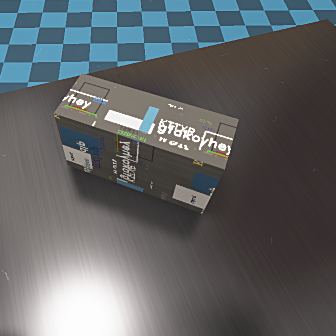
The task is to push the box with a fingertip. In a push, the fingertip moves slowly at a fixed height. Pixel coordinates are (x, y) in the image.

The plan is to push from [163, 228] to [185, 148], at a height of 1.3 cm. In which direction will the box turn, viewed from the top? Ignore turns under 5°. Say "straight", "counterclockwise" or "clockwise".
counterclockwise
